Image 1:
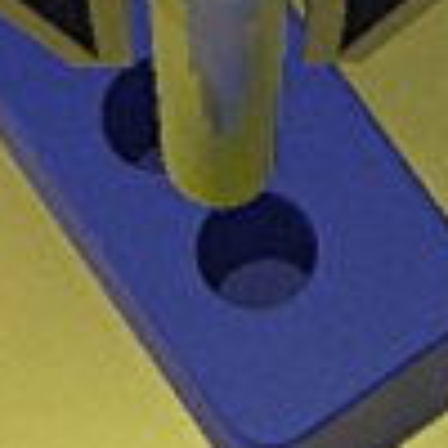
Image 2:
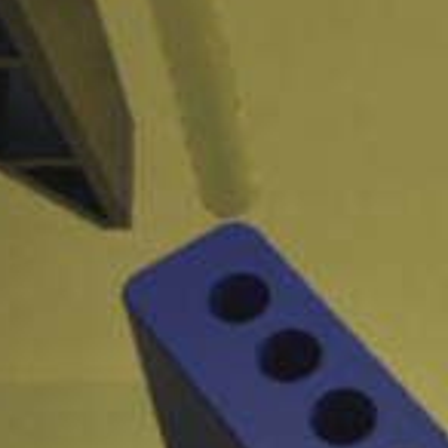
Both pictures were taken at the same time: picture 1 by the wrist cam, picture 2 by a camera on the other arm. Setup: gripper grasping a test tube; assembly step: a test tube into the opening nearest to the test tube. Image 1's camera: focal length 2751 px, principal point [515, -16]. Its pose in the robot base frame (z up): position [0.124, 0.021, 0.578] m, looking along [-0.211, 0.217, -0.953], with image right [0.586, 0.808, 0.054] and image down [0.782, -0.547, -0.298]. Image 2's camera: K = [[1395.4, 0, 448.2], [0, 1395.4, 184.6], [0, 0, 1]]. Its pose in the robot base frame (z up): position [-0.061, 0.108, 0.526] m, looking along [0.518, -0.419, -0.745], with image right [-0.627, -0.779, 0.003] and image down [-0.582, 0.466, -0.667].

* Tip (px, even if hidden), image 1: [220, 155]
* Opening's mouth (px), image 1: [256, 249]
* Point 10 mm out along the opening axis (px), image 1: [252, 225]
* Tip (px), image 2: [231, 198]
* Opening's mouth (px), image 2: [238, 297]
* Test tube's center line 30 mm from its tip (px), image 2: [197, 60]
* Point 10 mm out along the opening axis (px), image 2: [232, 261]
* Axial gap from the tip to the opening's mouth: 28 mm
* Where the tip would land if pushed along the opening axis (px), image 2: [249, 305]
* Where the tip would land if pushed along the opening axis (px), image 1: [235, 229]
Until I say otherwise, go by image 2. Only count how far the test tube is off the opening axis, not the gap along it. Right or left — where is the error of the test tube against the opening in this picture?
Right
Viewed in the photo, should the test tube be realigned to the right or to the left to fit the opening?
Left
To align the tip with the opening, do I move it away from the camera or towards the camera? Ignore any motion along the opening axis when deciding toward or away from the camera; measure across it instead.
Away
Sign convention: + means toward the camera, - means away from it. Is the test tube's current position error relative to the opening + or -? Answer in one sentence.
The error is +.
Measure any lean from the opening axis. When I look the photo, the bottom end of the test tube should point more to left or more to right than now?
left
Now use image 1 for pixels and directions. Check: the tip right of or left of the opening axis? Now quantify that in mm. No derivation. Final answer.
Left, 2 mm
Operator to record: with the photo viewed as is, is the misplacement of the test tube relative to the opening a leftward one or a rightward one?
Leftward
